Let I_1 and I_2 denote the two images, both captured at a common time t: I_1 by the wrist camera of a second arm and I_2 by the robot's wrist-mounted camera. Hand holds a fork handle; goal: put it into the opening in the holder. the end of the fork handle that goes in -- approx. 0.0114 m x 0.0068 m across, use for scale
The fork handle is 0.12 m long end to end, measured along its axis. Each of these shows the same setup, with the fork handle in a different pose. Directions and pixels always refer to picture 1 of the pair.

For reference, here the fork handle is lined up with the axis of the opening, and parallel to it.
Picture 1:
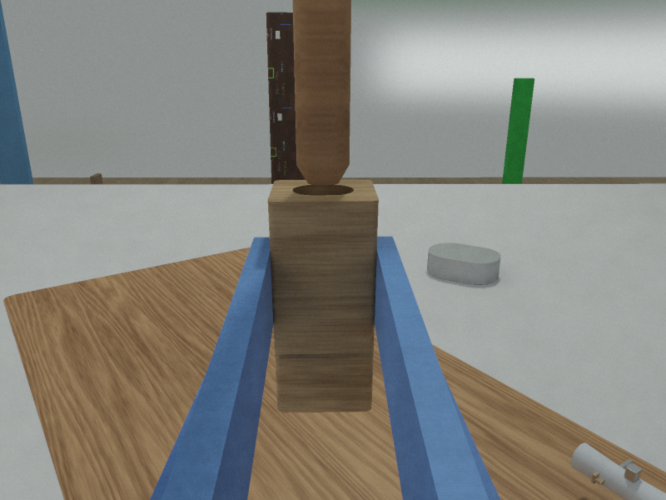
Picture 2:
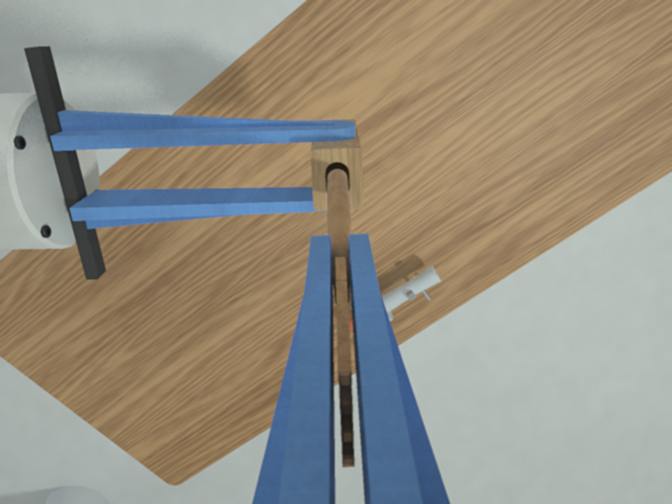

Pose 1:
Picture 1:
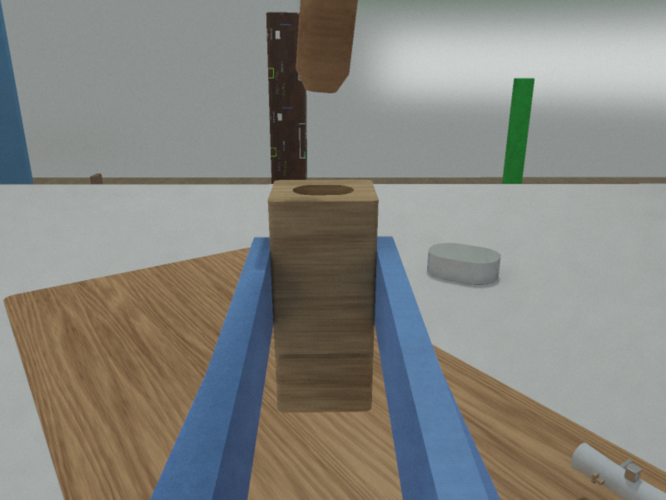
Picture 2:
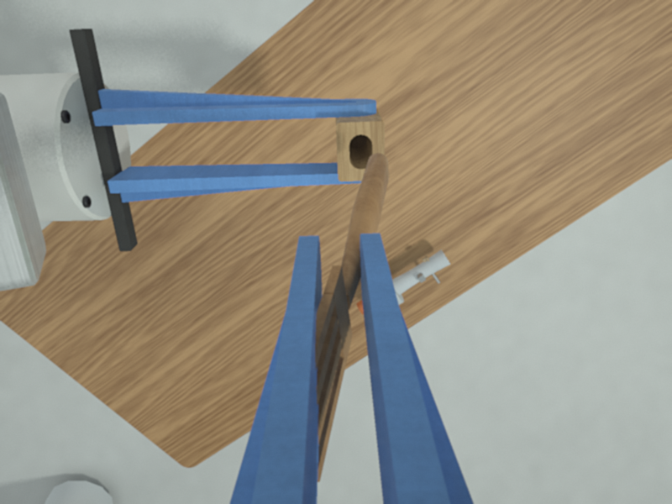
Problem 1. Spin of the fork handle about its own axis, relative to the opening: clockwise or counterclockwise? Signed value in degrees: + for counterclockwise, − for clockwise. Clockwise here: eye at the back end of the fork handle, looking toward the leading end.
5.2
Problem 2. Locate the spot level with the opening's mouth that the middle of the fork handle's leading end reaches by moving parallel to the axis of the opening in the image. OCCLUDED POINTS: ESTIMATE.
[321, 183]

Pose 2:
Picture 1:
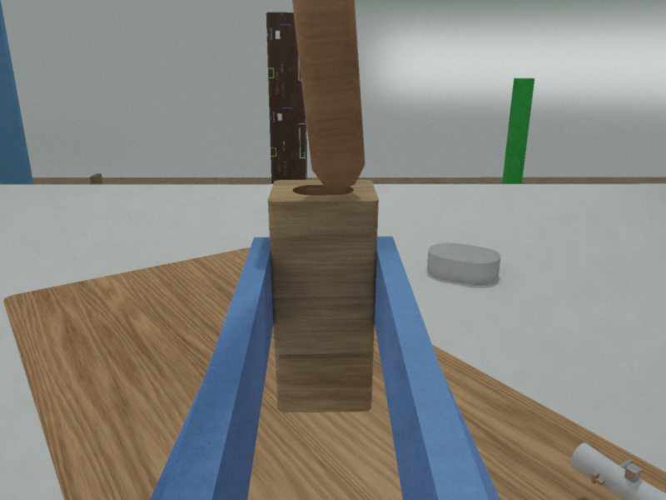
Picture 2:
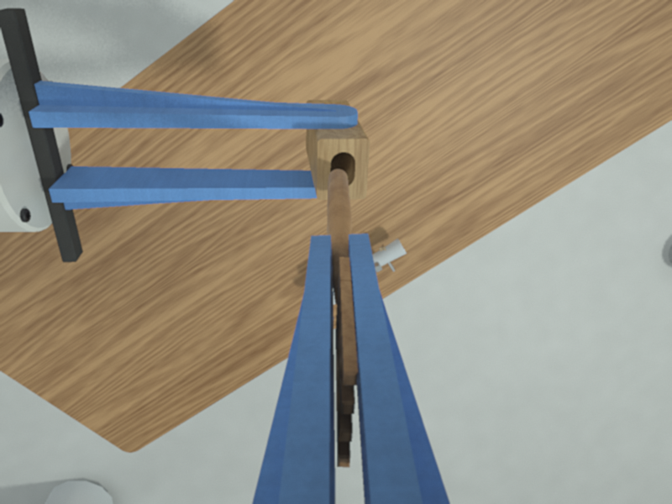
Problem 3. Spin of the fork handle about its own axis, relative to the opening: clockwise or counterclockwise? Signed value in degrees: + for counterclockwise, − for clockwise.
-1.4
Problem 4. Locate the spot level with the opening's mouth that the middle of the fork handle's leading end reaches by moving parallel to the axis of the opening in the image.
[339, 192]
